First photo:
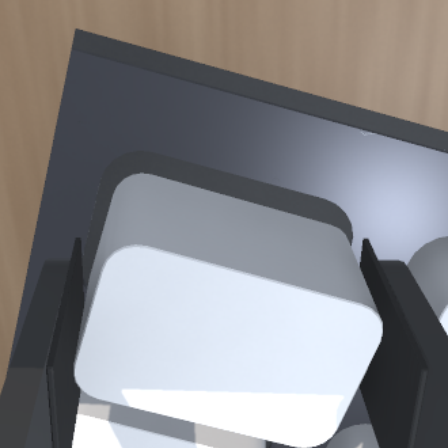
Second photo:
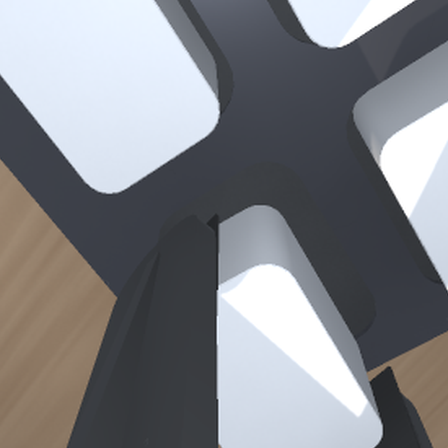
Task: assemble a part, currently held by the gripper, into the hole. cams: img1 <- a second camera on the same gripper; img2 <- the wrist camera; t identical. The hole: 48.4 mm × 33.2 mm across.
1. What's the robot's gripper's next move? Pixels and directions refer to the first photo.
Tilt the part's tail end 4° to the left, pivoting on its leading end. Turn it 2° anticlockwise, as seen from its tail end. Move the part 3 mm further from the camera. Then guide it straight in.
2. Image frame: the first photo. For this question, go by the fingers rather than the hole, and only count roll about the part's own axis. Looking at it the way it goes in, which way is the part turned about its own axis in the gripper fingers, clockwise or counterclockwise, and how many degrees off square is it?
16° clockwise
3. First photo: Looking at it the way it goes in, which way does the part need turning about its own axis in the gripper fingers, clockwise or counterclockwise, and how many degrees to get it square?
16° counterclockwise
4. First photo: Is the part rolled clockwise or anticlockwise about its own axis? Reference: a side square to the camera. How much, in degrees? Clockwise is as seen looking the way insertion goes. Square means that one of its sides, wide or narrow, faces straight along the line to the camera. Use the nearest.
Clockwise, 23°
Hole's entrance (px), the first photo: (213, 255)
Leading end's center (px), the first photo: (217, 268)
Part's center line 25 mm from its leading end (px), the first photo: (224, 343)
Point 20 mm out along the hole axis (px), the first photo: (211, 304)
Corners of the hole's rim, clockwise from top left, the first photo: (109, 140), (366, 210), (306, 358), (72, 297)
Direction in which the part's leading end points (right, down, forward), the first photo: [0.01, -0.50, 0.87]
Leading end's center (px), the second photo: (262, 313)
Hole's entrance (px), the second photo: (270, 279)
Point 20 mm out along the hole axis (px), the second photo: (279, 328)
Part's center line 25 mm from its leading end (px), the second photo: (268, 379)
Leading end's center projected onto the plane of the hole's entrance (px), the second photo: (258, 285)
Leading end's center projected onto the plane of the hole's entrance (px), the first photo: (218, 241)
